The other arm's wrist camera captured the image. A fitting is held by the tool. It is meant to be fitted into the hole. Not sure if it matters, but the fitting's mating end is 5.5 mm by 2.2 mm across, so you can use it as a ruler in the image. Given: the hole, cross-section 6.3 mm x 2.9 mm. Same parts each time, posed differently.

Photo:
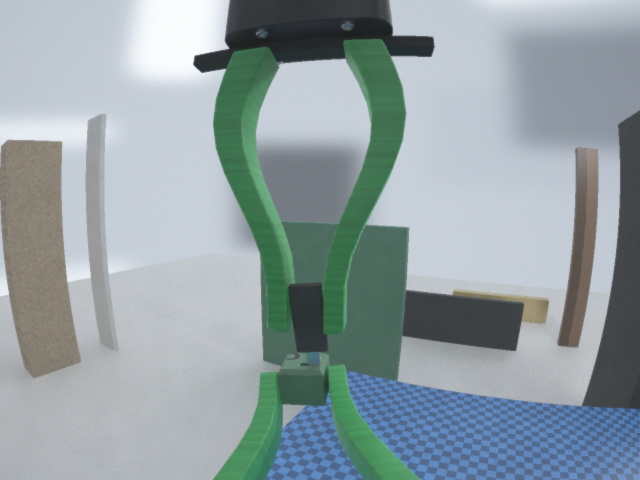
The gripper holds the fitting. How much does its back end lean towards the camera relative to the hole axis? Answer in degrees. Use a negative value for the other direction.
6

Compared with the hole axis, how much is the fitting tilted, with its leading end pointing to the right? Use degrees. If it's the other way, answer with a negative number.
4

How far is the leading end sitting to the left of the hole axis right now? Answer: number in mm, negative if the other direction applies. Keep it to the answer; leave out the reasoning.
-2.9

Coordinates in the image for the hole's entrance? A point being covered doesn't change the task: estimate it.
(307, 364)

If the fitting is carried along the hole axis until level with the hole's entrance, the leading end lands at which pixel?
(314, 366)

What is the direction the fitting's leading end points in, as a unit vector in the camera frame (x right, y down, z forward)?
[0.11, 0.97, 0.21]

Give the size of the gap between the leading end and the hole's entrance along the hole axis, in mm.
0.3 mm

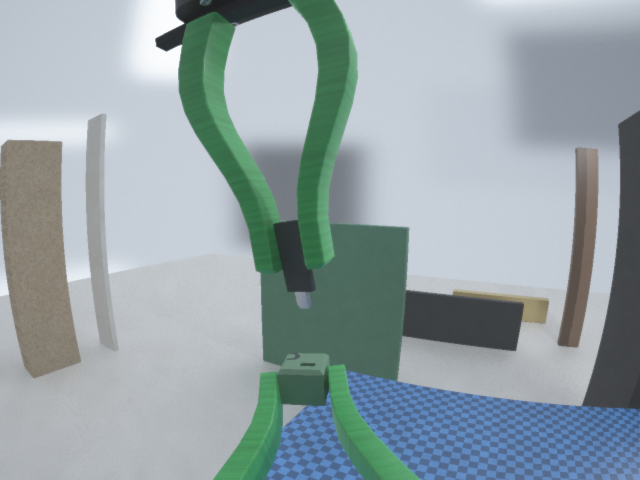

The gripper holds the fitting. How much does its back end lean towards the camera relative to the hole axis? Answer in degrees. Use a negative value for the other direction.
4

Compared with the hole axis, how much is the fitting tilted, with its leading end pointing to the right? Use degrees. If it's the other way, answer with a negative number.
8

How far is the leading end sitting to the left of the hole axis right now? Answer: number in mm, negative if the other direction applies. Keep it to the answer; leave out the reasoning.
-0.4

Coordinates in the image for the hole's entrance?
(307, 364)

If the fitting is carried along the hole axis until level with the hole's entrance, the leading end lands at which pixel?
(308, 362)

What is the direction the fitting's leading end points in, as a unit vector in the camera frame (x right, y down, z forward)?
[0.19, 0.97, 0.18]

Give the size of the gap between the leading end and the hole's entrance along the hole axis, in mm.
23.8 mm

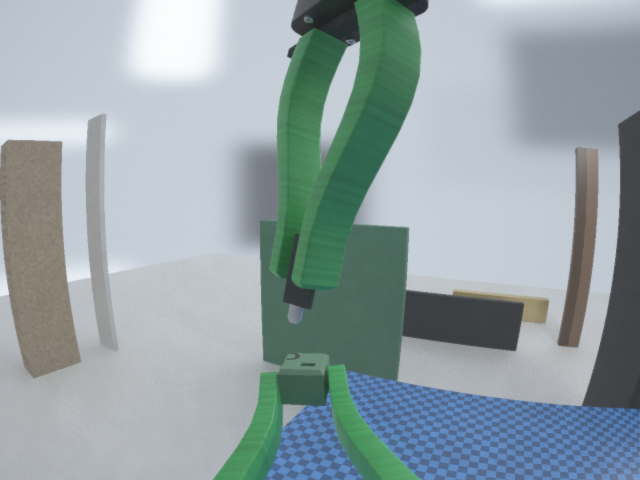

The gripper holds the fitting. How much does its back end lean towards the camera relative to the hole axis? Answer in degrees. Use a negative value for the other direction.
-3

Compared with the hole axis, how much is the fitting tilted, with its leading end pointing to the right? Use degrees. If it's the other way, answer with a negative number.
-14

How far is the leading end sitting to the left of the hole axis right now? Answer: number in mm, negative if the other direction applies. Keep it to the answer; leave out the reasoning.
4.5

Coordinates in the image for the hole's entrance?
(307, 364)

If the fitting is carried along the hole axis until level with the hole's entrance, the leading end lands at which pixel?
(296, 364)

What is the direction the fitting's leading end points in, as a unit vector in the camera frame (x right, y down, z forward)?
[-0.19, 0.98, 0.06]

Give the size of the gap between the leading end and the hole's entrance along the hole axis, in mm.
18.2 mm

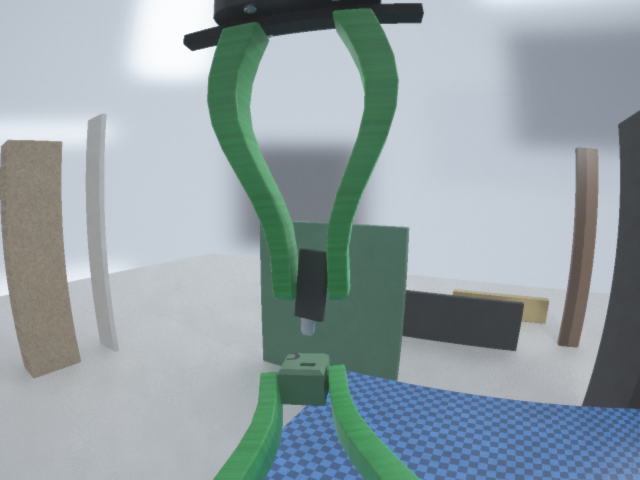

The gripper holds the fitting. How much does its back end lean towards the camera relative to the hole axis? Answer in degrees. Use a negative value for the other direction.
2

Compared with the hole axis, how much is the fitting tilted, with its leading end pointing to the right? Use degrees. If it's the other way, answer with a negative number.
-8

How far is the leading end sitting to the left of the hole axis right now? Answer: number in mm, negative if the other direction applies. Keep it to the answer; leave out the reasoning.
-0.7

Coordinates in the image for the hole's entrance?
(307, 364)

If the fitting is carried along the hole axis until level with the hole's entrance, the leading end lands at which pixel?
(308, 360)

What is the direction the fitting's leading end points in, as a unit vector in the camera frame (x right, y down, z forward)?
[-0.09, 0.99, 0.15]

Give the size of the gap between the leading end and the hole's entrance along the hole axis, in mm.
11.9 mm

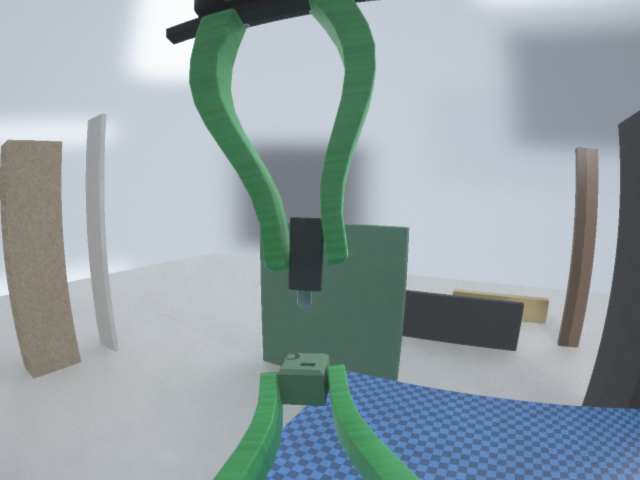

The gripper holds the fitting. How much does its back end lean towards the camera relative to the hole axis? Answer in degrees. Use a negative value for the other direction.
5

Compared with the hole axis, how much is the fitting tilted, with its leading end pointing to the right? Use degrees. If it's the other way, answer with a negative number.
-5

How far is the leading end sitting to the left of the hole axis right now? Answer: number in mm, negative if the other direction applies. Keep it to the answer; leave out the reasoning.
-0.1

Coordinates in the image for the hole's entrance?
(307, 364)

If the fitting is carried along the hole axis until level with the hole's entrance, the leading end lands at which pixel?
(307, 364)

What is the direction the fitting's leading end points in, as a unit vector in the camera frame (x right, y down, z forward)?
[-0.04, 0.98, 0.21]

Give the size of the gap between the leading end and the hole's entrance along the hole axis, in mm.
24.6 mm

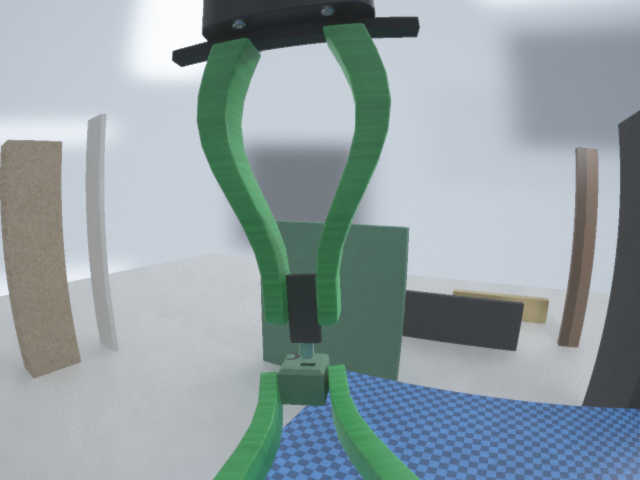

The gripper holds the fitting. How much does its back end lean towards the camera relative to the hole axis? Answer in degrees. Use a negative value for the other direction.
0

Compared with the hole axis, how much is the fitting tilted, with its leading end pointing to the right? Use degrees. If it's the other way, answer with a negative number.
0

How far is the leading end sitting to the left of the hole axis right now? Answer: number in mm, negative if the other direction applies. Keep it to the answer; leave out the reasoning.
0.0

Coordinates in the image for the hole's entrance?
(307, 364)

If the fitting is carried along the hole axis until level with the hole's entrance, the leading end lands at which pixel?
(307, 364)

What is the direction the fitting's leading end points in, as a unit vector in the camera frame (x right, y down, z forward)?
[0.05, 0.99, 0.12]

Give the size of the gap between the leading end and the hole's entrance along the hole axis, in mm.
2.8 mm

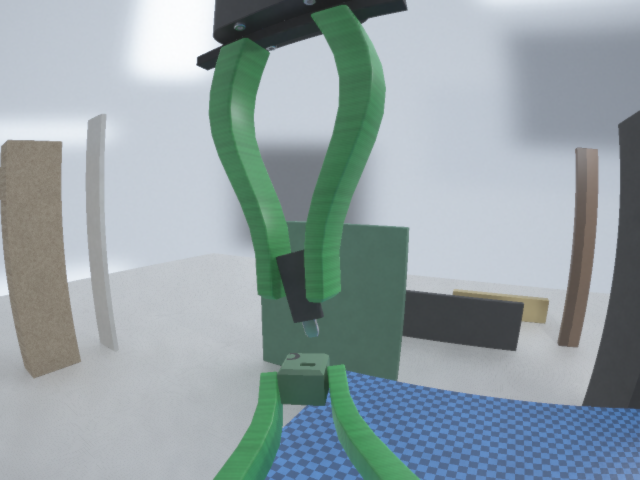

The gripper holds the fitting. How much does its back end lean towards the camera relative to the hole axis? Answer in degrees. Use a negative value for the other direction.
-4

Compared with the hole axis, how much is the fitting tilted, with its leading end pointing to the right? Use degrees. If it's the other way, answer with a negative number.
12

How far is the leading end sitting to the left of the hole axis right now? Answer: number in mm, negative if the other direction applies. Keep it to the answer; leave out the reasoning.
-3.1

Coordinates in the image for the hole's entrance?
(307, 364)

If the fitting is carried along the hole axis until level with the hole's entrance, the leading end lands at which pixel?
(315, 362)

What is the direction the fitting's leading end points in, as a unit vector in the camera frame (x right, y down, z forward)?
[0.26, 0.96, 0.06]

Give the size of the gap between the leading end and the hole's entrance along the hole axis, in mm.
11.8 mm
